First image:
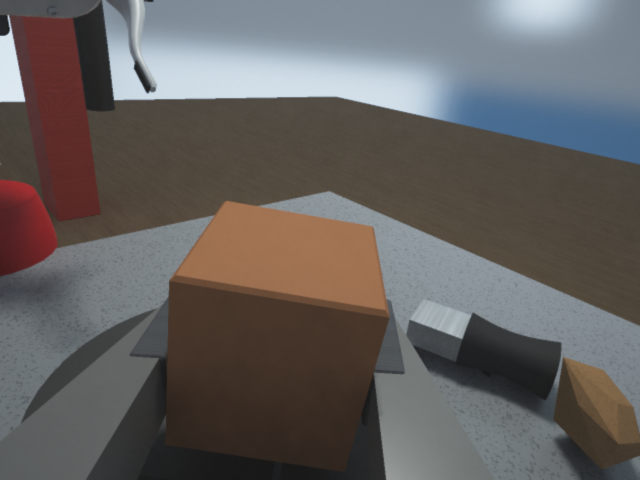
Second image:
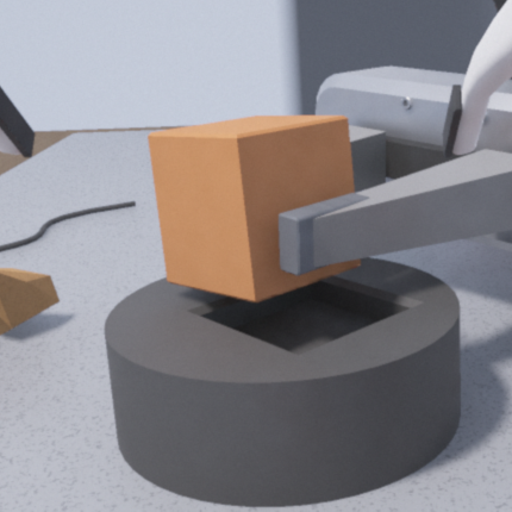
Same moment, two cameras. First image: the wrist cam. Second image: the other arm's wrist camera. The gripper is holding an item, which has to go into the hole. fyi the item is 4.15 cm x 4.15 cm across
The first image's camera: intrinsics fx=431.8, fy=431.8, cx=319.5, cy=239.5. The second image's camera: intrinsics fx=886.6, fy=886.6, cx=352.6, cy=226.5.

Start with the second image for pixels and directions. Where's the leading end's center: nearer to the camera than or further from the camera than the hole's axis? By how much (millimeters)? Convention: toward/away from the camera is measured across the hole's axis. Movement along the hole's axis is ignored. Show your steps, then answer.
The second image: leading end at (264, 275), hole at (305, 306)
The first image: leading end at (268, 393), hole at (203, 401)
Let g be the gap along the axis, d the offset away from the second image's camera, and s the offset to the right in the second image
s ≈ -11.5 mm
In the second image it looks 10.1 mm out along the axis: 0.94 g + 0.35 d + 0.01 s = 10.1
In the first image it looks -0.2 mm out along the axis: 0.7 g - 0.6 d - 0.38 s = -0.2
Solving: g = 5.6 mm, d = 14.1 mm
=> 14.1 mm further

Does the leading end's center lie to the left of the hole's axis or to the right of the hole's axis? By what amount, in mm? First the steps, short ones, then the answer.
Leading end at (264, 275), hole at (305, 306)
Gap along the axis ≈ 5.6 mm
Pushed straight in, it lands at (265, 292)
Its miss has a component of 38.8 px to the left
Scale that way ≈ 3.38 px/mm
Offset = 38.8 / 3.38 = 11.5 mm
=> 11.5 mm left

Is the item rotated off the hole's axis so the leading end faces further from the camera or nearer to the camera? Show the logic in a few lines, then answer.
Leading end at (264, 275)
30 mm back along its center line: (253, 177)
If it were straight, that would be at (257, 178)
The difference has a component of 1.4 px further from the camera
At about 0.72 px/mm, that's 1.4 / 0.72 = 1.9 mm
Its top leans asin(1.9 / 30) = 4° that way, so its leading end points nearer to the camera
=> nearer
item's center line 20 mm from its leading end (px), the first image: (277, 335)
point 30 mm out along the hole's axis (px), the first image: (201, 312)
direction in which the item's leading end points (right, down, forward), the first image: [-0.17, 0.89, 0.43]
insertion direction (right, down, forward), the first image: [-0.09, 0.90, 0.42]
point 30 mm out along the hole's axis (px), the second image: (299, 206)
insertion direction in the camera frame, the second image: [0.04, 0.96, 0.27]
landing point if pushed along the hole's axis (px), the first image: (267, 408)

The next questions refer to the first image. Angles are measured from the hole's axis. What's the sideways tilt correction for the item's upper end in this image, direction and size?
Left, 4°

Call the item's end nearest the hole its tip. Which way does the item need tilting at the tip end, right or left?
Right
